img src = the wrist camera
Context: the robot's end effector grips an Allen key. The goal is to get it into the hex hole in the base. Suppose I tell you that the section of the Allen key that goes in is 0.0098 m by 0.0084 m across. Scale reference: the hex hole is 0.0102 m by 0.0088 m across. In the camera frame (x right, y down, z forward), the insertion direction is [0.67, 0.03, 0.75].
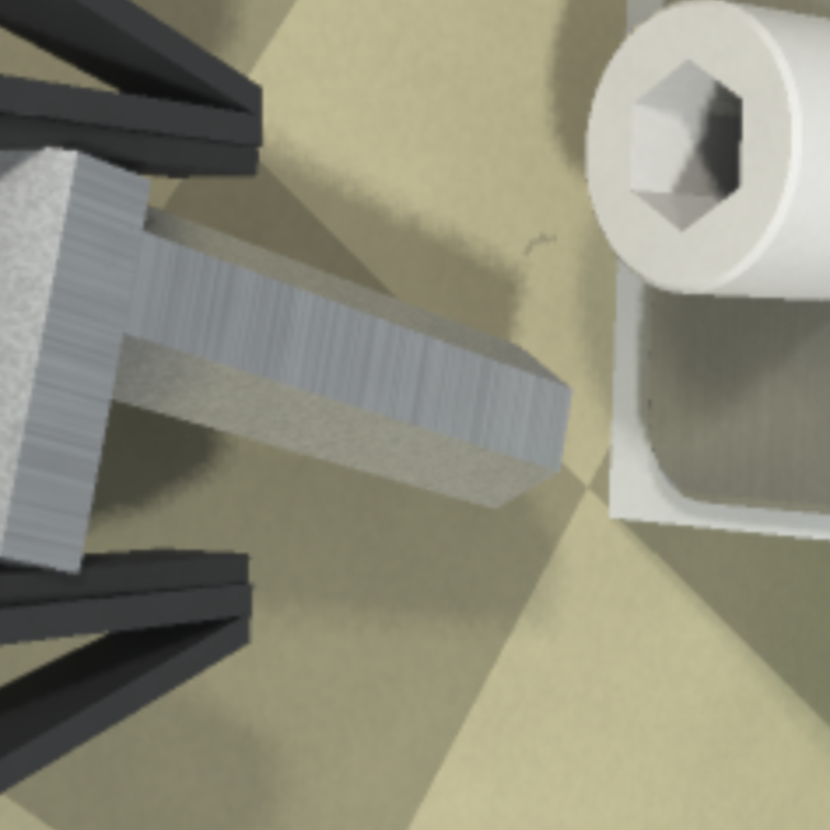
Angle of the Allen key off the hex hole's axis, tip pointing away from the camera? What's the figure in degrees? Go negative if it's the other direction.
10
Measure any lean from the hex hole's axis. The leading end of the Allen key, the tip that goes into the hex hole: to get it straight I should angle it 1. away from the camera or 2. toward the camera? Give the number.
2
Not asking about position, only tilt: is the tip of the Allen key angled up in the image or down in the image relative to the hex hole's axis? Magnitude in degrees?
down, 12°
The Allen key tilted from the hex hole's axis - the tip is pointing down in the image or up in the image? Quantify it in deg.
down, 12°
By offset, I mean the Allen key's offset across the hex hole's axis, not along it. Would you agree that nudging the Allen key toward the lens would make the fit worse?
No
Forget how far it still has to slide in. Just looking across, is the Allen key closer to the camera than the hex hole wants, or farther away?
farther away
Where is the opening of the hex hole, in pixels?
(685, 145)
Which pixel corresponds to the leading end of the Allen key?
(513, 429)
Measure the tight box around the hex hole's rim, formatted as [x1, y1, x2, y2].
[630, 63, 742, 226]
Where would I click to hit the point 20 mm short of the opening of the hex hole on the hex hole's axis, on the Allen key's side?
(426, 116)
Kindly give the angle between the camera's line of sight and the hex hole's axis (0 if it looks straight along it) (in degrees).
43°
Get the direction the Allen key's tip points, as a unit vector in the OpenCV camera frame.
[0.50, 0.23, 0.83]
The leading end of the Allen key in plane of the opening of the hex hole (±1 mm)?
no
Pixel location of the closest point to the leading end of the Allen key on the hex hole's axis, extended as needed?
(621, 138)
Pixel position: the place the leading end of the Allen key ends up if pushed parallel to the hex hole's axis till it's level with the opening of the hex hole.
(578, 428)
